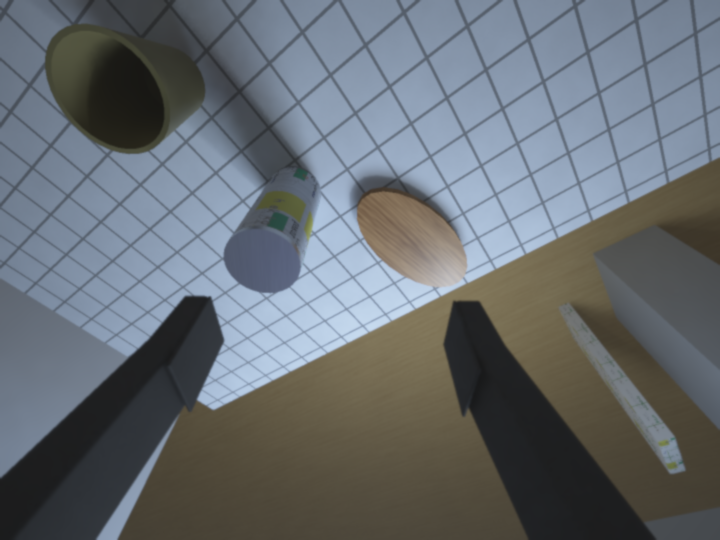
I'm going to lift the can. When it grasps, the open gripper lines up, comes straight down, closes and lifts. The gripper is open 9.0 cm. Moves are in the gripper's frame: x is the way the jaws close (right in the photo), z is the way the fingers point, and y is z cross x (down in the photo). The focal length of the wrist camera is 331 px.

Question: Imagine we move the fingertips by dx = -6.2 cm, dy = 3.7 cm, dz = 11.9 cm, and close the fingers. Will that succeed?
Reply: Yes.

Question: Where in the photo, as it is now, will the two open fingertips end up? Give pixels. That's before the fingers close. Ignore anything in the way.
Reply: (203, 245) and (323, 248)
